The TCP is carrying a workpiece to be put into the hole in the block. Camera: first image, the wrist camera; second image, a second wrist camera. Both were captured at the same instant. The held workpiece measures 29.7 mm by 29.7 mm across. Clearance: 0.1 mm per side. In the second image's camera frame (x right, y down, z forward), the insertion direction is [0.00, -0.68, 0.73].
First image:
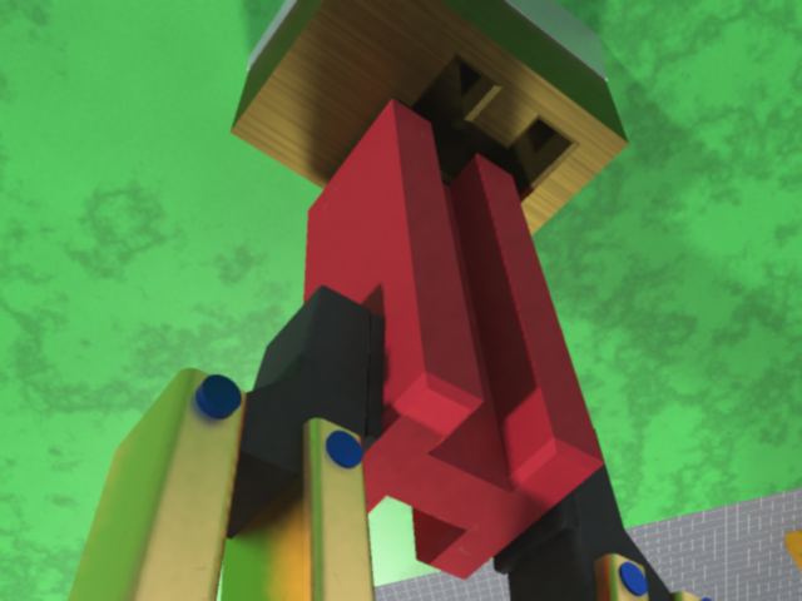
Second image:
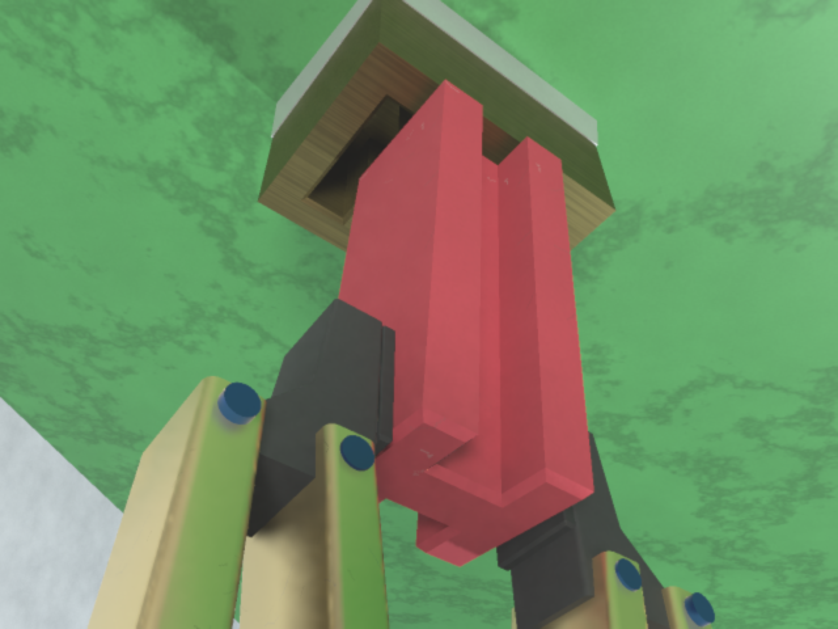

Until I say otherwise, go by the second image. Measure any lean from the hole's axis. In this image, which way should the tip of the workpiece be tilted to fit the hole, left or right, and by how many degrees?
Left, 4 degrees

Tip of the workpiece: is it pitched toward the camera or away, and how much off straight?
Toward, 4°

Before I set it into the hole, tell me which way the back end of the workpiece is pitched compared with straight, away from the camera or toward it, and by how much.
Away from the camera by 4°

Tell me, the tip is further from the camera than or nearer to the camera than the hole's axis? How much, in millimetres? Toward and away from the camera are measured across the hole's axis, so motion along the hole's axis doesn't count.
nearer, 6 mm

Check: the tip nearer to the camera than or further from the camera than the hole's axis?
nearer
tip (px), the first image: [408, 190]
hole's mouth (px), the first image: [467, 158]
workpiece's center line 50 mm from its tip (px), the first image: [429, 348]
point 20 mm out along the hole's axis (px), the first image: [472, 216]
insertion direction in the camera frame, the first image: [0.01, -0.65, 0.76]
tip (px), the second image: [458, 165]
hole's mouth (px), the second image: [402, 188]
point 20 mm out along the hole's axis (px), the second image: [402, 246]
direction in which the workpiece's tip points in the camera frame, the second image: [0.07, -0.72, 0.69]
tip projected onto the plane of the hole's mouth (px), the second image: [458, 161]
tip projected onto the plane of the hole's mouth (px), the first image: [408, 186]

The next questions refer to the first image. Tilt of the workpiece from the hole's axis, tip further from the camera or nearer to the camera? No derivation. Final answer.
further

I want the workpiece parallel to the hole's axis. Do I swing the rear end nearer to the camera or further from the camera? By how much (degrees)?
further, 3°

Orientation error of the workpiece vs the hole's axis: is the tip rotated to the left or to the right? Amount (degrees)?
left, 4°

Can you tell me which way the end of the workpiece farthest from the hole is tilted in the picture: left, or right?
Right
